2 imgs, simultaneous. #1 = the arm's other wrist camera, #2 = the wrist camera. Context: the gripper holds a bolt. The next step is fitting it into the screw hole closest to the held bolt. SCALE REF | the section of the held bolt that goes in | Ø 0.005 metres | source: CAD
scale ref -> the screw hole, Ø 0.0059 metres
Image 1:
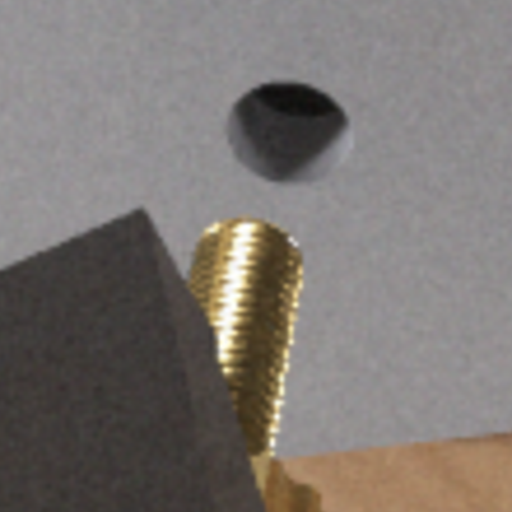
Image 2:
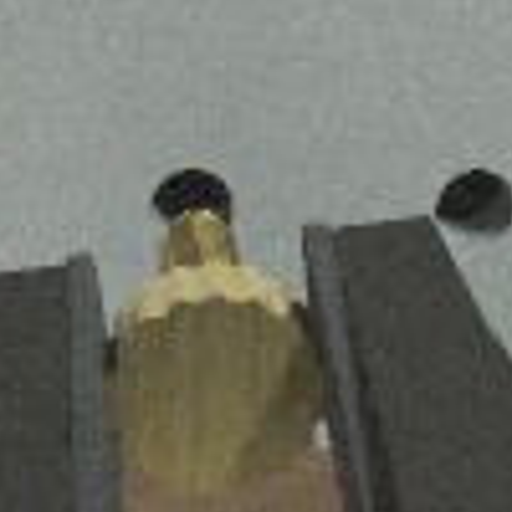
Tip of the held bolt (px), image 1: [249, 259]
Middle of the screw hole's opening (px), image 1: [289, 133]
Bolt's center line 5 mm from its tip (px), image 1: [234, 330]
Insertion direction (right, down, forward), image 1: [0.18, -0.59, 0.79]
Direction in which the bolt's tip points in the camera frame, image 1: [0.18, -0.59, 0.79]
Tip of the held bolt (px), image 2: [197, 245]
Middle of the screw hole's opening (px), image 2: [192, 208]
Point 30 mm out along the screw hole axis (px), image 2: [215, 390]
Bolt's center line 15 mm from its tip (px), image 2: [209, 336]
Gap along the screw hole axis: 9.4 mm
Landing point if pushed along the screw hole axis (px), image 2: [191, 198]
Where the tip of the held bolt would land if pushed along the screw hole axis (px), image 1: [273, 137]
